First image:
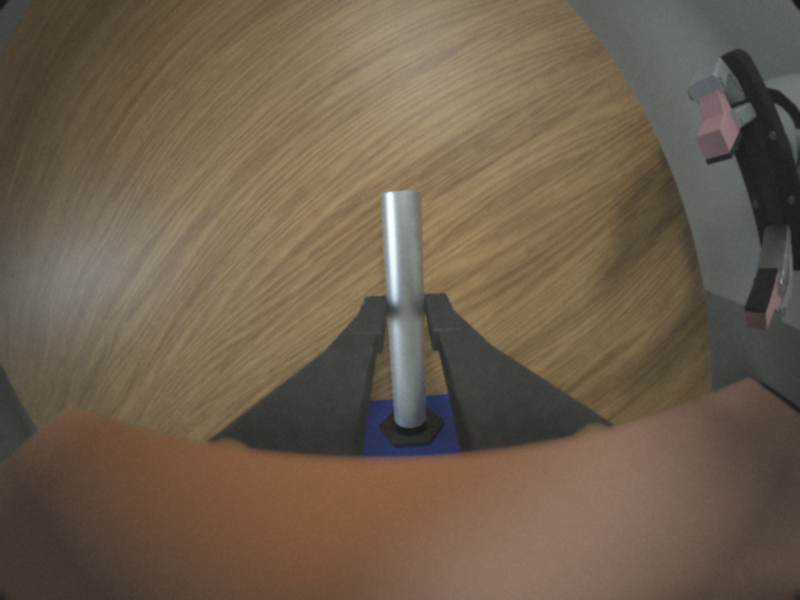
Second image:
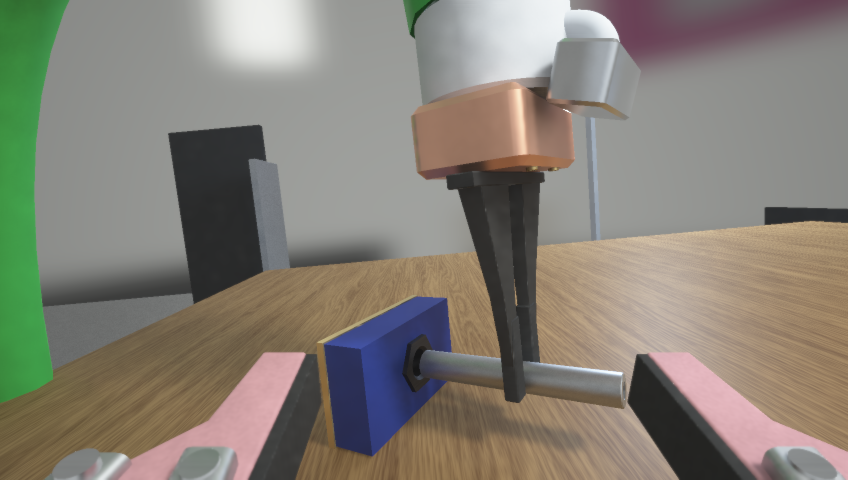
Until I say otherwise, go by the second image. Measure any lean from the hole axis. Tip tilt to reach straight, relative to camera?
4° toward the camera.

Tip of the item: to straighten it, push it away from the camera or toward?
Toward
